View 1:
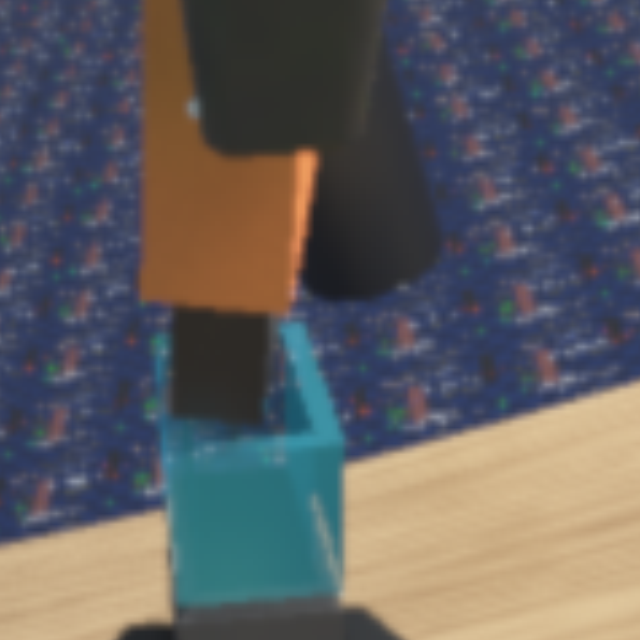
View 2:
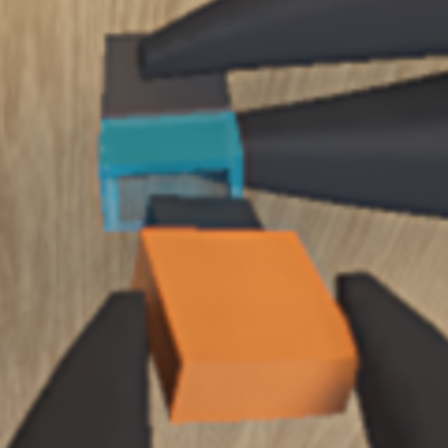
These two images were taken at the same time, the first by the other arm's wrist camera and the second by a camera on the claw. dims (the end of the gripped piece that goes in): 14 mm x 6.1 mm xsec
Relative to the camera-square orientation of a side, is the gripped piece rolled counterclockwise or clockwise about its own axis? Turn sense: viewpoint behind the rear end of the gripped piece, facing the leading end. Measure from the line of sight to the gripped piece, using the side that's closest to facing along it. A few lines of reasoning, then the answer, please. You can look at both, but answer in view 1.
Across its leading end, its midline runs from [187, 361] to [271, 369]
Square to the camera, that would run from [187, 363] to [271, 366]
So it's rolled about 6° clockwise
Answer: clockwise
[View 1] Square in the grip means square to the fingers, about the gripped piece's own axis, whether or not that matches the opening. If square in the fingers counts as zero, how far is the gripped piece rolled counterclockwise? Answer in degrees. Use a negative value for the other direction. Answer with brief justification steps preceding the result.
Across its leading end, its midline runs from [187, 361] to [271, 369]
Square in the fingers, that would run from [187, 366] to [271, 364]
So it's rolled about 12° clockwise
Answer: -12
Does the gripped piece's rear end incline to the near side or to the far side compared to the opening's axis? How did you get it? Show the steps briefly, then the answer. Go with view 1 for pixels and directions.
If it were straight, the gripped piece would be seen about 64° from end-on
It's seen about 55° from end-on
Its rear end leans 64 - 55 = 9° to the near side, so its leading end points to the far side
Answer: near side
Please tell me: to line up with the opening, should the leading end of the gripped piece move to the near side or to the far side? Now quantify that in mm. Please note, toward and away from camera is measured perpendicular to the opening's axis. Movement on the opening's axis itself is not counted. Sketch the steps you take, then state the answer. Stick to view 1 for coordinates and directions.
View 1: leading end at [229, 365], opening at [242, 384]
View 2: leading end at [194, 213], opening at [172, 196]
Let g be the gap along the axis, d the offset away from view 1's camera, and s the offset to the right in view 1
s ≈ -0.8 mm
In view 1 it looks 1.3 mm out along the axis: 0.89 g + 0.45 d = 1.3
In view 2 it looks 2.8 mm across the axis (right is positive): -1.0 d + 0.1 s = 2.8
Solving: g = 2.9 mm, d = -2.9 mm
Answer: far side, 2.9 mm
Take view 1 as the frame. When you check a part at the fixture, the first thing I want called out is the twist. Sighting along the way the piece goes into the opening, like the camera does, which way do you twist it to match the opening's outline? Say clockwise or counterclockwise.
counterclockwise
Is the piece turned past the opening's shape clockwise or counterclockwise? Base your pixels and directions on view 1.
clockwise
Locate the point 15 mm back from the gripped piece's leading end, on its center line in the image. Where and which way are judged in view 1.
[237, 170]
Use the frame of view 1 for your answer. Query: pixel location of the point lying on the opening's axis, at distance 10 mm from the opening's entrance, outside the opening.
[237, 254]
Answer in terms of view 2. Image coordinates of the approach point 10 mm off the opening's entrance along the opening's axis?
[176, 240]
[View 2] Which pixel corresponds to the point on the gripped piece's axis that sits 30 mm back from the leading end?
[253, 355]
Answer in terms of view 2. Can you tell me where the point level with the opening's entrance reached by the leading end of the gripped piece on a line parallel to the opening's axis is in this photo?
[193, 200]
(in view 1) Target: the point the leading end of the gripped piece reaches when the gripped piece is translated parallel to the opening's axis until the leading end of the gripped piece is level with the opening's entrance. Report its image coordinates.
[230, 403]
